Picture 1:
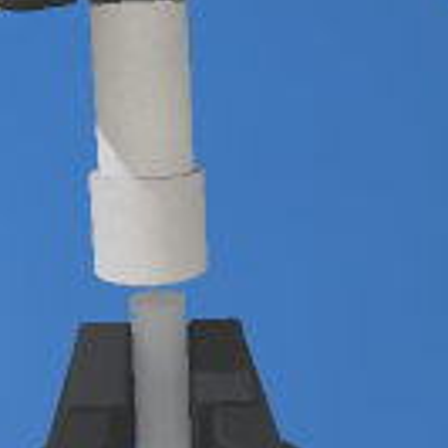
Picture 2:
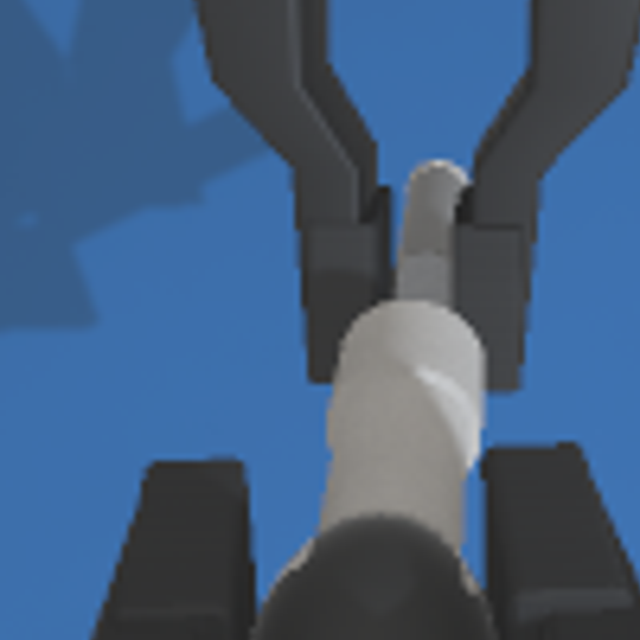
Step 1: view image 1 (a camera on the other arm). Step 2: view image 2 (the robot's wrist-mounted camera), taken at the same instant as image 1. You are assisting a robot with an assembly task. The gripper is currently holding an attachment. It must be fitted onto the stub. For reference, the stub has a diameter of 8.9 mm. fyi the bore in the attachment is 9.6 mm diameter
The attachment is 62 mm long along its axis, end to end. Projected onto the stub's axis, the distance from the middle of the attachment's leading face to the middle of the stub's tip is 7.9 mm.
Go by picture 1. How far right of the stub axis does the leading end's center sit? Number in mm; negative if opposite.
-0.7
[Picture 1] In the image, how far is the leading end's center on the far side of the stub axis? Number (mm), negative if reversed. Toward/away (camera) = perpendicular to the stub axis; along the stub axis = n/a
-11.8
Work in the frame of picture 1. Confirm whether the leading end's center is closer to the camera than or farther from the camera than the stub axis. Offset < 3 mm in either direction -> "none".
closer
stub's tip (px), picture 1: [157, 298]
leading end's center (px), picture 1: [151, 270]
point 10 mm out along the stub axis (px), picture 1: [154, 237]
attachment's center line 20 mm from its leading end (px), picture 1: [144, 132]
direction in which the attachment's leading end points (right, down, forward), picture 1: [0.05, 0.99, 0.15]
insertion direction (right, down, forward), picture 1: [0.05, 0.99, 0.15]
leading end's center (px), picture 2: [411, 362]
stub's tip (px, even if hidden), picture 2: [411, 413]
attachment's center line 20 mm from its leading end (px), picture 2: [399, 461]
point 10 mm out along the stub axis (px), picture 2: [406, 459]
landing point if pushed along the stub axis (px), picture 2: [416, 328]
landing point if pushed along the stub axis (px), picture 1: [153, 323]
